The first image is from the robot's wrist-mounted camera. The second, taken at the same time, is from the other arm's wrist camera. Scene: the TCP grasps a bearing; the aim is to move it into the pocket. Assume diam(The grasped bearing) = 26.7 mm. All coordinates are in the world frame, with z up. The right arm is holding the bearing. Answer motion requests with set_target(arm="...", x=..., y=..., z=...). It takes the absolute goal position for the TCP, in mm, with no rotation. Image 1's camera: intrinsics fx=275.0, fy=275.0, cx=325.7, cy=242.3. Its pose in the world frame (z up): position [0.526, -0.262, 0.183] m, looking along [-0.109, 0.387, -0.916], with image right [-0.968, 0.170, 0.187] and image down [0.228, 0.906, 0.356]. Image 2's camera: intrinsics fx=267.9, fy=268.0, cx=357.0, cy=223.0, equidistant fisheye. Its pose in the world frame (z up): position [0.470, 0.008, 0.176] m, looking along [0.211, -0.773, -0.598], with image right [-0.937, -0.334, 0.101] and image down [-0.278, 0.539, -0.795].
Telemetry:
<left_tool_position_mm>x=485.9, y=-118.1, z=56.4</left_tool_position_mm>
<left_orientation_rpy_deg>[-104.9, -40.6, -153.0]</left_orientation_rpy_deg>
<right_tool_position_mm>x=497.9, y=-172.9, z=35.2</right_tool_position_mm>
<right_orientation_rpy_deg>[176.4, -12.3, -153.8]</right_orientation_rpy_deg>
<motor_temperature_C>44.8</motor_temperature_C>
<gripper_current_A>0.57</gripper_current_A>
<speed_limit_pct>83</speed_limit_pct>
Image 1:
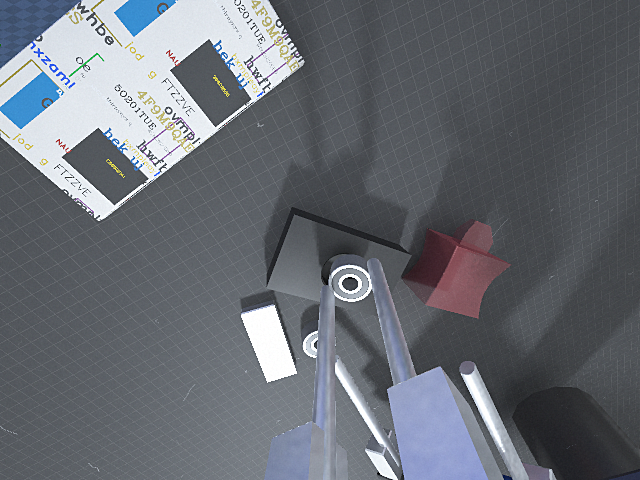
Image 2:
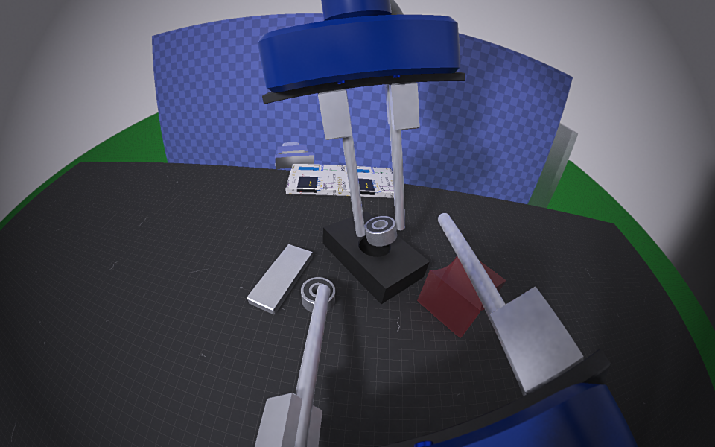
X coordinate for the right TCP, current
497.9 mm
